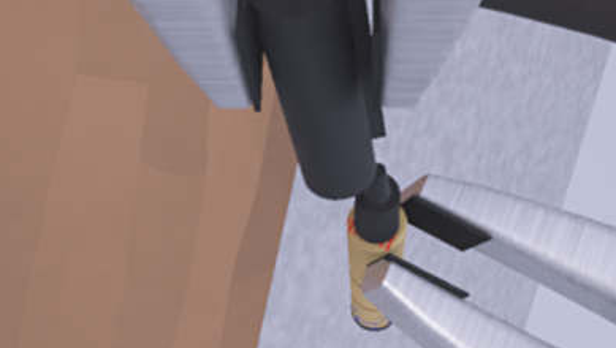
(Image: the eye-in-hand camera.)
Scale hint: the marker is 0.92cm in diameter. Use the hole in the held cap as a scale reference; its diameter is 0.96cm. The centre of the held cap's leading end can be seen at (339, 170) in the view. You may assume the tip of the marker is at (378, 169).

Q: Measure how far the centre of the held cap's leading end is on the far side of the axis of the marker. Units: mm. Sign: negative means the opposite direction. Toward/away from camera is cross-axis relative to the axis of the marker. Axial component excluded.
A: -0.6

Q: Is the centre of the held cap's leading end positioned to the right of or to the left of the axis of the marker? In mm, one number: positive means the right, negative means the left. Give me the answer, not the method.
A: -6.5

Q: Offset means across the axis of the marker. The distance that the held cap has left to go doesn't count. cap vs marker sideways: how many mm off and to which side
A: 6.5 mm, left

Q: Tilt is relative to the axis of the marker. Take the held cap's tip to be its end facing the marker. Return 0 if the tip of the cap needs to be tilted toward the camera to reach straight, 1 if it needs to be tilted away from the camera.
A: 1

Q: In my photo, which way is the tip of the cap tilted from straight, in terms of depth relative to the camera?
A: Toward the camera

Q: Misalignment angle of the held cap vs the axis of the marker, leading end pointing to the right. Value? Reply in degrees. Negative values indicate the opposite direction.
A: 6

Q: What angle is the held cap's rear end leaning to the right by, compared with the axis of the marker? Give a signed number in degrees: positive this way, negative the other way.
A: -6

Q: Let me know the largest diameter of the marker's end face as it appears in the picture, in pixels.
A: 16 px

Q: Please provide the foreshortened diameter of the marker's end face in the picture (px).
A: 15 px

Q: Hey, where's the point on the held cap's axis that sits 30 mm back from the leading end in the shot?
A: (308, 41)

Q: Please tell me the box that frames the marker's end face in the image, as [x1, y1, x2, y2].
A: [370, 162, 386, 177]

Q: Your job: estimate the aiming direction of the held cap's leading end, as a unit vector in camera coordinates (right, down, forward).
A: [0.12, 0.47, 0.88]

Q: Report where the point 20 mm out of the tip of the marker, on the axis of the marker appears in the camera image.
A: (379, 109)

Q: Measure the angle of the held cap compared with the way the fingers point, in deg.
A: 12 deg

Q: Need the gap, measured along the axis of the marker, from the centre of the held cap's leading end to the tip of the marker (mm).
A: 1.4 mm

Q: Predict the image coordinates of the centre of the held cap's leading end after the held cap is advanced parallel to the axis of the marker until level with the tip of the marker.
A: (339, 173)
